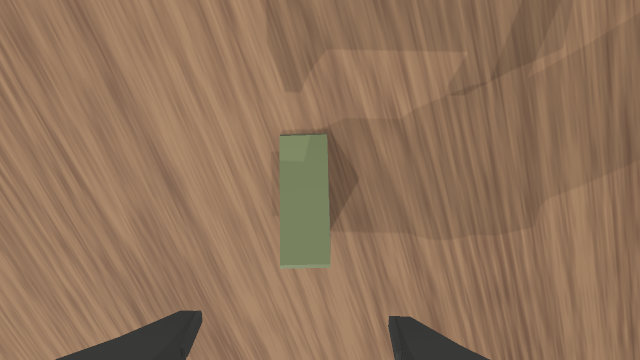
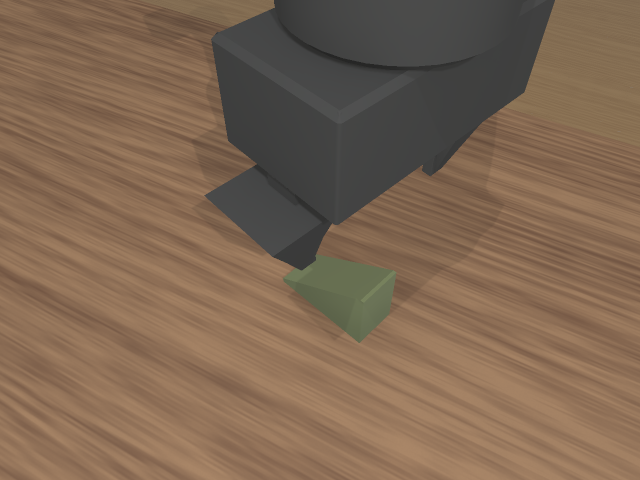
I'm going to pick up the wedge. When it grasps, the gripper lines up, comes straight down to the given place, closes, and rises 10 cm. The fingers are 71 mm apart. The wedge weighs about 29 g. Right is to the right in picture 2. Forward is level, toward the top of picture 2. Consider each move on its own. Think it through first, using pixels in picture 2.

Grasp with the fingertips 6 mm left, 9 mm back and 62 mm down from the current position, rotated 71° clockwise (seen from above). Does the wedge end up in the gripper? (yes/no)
Open fingertips: (291, 282) and (417, 338)
Their height above the table: 25 mm
Way in: clear.
The fingers overlap it by 14 mm from their tips.
They meet a corner or a slope.
That's too steep for friction to hold.
Answer: no

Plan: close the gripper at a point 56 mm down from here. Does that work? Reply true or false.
Open fingertips: (313, 329) and (410, 250)
Their height above the table: 31 mm
Way in: clear.
The fingers overlap it by 6 mm from their tips.
Width at the pads: 25 mm
Once gripped, the pads press on it head-on.
Weight: about 29 g
Center of mass: (346, 292), 12 mm horizontally from the middle of where it's gripped
The pads can hold that.
Answer: true

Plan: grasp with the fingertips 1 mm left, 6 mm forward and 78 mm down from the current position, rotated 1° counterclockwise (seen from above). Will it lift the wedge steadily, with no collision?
Open fingertips: (312, 341) and (402, 266)
Their height above the table: 9 mm
Way in: clear.
The fingers overlap it by 25 mm from their tips.
Width at the pads: 25 mm
Once gripped, the pads press on it head-on.
Weight: about 29 g
Center of mass: (346, 292), 7 mm horizontally from the middle of where it's gripped
The pads can hold that.
Answer: Yes

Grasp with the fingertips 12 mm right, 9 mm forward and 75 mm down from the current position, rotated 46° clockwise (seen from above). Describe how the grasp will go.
Open fingertips: (317, 291) and (447, 296)
Their height above the table: 11 mm
Way in: a finger hits the wedge at (316, 286).
Answer: A finger hits the wedge on the way in.

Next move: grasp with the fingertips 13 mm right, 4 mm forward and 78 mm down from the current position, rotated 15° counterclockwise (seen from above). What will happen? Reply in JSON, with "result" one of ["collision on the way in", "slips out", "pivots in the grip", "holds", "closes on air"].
Open fingertips: (353, 354) and (413, 260)
Their height above the table: 9 mm
Way in: clear.
The fingers overlap it by 30 mm from their tips.
Width at the pads: 24 mm
Once gripped, the pads press on it about 10° from head-on.
Weight: about 29 g
Center of mass: (346, 292), 21 mm horizontally from the middle of where it's gripped
The pads can hold that.
Answer: {"result": "holds"}

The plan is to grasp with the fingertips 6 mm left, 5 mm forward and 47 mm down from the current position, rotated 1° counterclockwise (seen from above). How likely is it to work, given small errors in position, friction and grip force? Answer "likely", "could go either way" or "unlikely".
Open fingertips: (301, 311) and (400, 233)
Their height above the table: 40 mm
Way in: clear.
Between the pads: nothing. They close 8 mm short of it.
Answer: unlikely
